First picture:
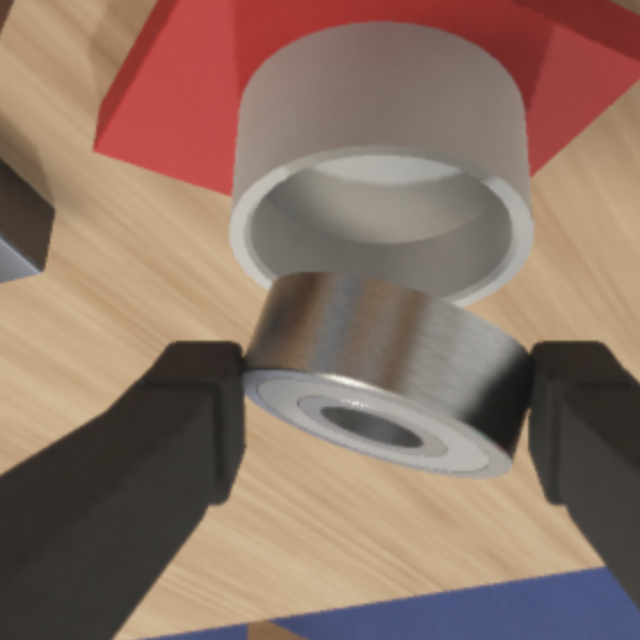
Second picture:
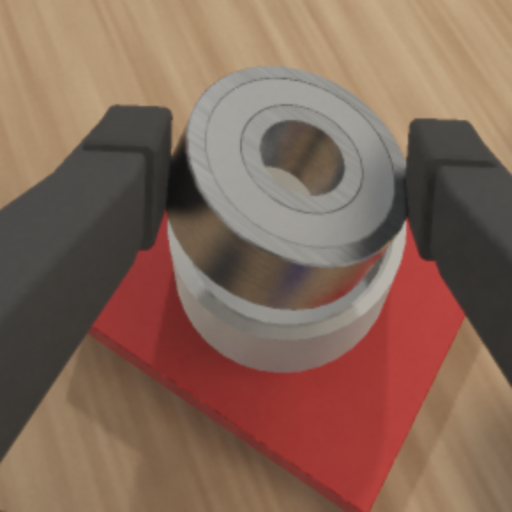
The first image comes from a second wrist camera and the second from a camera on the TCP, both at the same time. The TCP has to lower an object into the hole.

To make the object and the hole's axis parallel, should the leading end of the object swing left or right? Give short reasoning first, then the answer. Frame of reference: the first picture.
Leading end at (401, 336)
10 mm back along its center line: (379, 404)
If it were straight, that would be at (402, 402)
The difference has a component of 23.0 px left
At about 7.6 px/mm, that's 23.0 / 7.6 = 3.0 mm
Its back end leans asin(3.0 / 10) = 17° that way, so its leading end points right
=> Left

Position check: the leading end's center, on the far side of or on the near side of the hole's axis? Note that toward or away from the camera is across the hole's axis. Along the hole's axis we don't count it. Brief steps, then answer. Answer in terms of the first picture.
The first picture: leading end at (401, 336), hole at (381, 242)
The second picture: leading end at (274, 202), hole at (287, 217)
Let g be the gap along the axis, d the offset away from the first picture's camera, and s the offset to the right in the first picture
s ≈ 2.8 mm
In the first picture it looks 12.6 mm out along the axis: 0.82 g + 0.57 d - 0.01 s = 12.6
In the second picture it looks 2.1 mm out along the axis: 0.38 g + 0.92 d - 0.06 s = 2.1
Solving: g = 19.2 mm, d = -5.5 mm
=> Near side

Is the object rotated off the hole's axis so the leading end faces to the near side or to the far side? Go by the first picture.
Near side
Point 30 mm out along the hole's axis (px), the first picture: (381, 425)
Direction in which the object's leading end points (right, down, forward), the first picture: [0.30, -0.90, 0.32]
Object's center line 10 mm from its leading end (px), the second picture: (295, 168)
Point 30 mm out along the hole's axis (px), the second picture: (295, 144)
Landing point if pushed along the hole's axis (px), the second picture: (271, 245)
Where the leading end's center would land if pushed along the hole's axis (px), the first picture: (400, 220)
